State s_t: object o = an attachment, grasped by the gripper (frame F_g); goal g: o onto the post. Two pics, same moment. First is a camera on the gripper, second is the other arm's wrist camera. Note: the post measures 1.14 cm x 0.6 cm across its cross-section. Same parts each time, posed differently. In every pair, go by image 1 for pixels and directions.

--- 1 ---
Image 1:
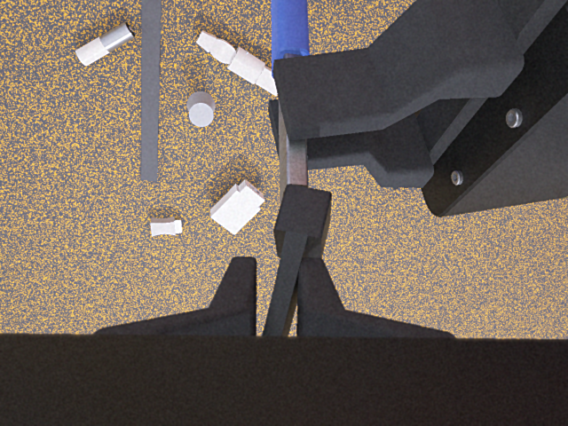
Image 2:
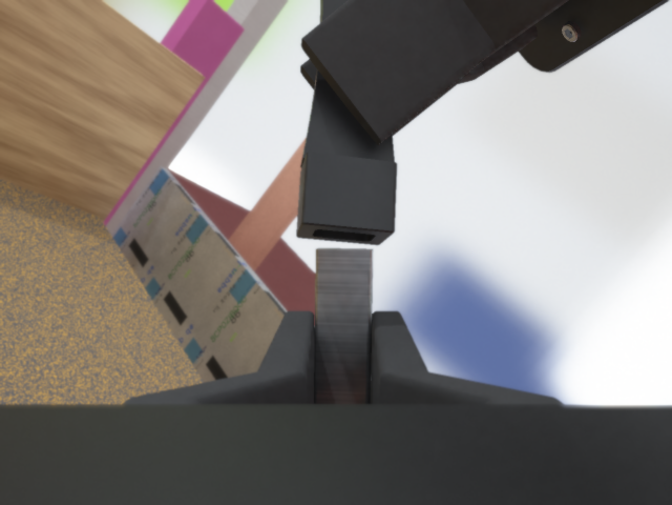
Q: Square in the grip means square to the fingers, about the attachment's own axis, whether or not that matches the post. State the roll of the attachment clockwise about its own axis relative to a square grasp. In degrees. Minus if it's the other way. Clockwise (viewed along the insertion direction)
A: -4.3
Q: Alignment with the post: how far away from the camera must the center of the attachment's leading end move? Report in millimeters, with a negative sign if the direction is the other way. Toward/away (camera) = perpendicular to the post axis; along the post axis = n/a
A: -1.0
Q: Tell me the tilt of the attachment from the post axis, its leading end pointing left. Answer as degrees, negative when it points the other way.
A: -14.6
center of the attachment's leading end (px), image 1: (309, 204)
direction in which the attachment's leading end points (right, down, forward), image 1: [0.23, -0.86, 0.44]

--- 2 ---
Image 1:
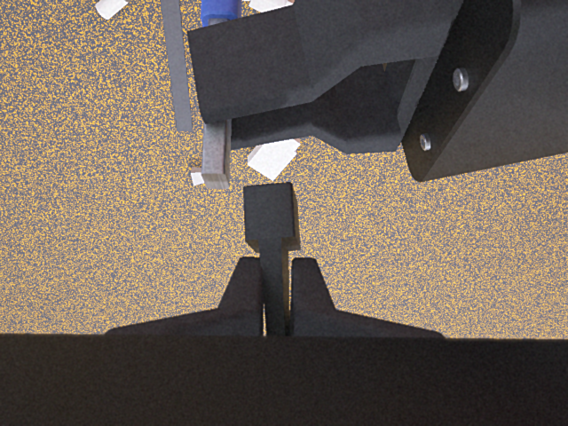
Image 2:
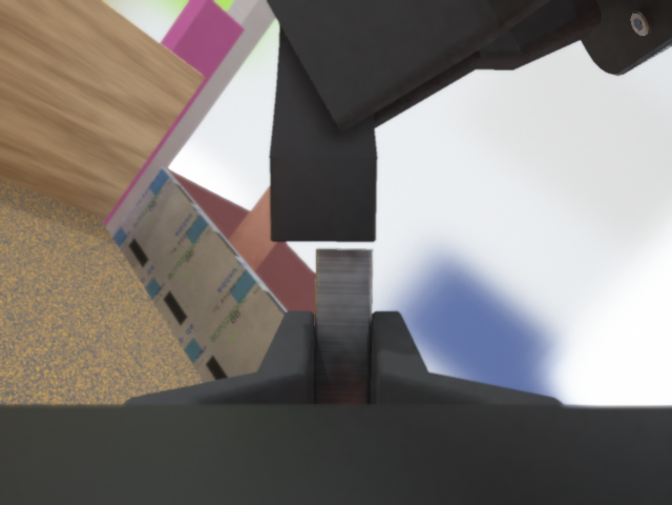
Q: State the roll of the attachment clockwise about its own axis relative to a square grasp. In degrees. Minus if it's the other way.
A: -7.2
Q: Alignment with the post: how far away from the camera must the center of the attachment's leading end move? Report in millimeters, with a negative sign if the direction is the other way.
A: -1.7
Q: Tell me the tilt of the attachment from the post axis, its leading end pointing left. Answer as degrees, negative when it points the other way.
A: 3.2
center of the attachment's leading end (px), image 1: (271, 194)
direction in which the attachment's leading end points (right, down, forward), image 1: [-0.06, -0.97, 0.25]

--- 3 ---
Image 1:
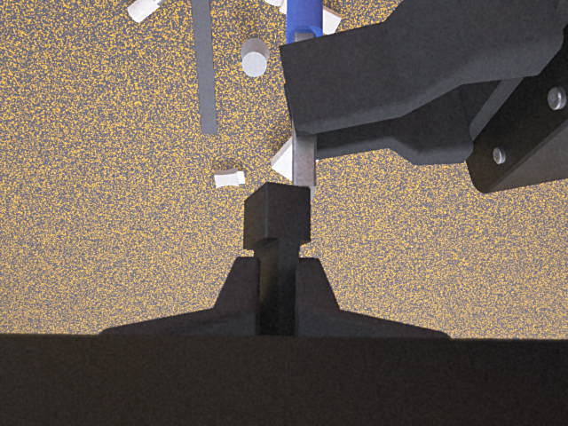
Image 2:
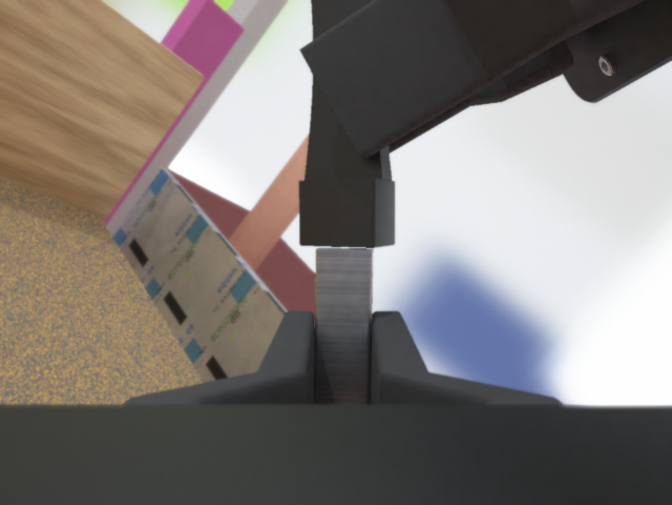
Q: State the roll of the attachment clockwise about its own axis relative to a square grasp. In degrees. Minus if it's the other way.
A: 21.9
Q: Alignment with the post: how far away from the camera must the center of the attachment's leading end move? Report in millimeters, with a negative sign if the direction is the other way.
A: 0.2
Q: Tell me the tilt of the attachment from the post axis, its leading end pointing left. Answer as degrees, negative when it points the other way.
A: 0.6
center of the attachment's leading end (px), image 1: (276, 193)
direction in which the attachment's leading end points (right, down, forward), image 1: [0.00, -0.97, 0.24]

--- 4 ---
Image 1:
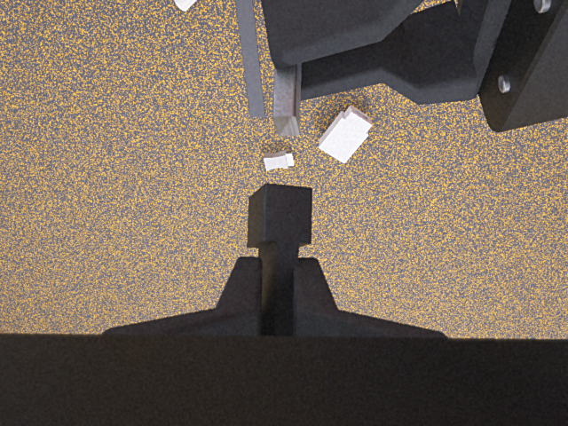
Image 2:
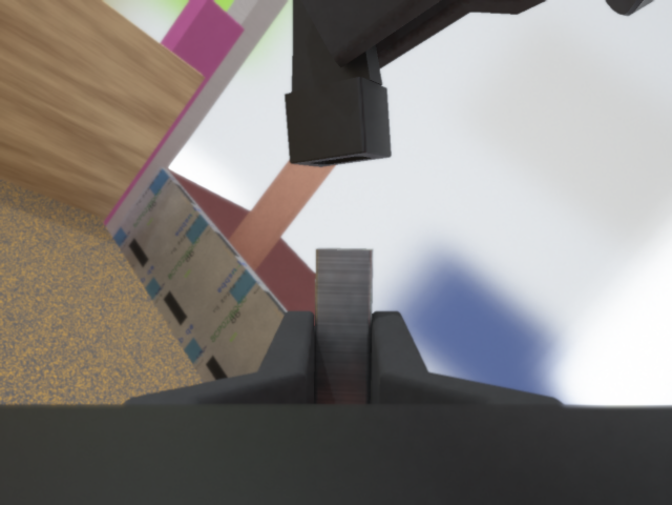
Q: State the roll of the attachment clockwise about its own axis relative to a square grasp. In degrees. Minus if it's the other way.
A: 16.5
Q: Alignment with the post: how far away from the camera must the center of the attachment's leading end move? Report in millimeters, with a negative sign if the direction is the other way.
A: -1.4
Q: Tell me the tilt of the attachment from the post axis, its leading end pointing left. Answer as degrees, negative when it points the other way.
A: 0.4
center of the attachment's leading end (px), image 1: (279, 192)
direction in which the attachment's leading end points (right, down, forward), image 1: [0.02, -0.99, 0.15]
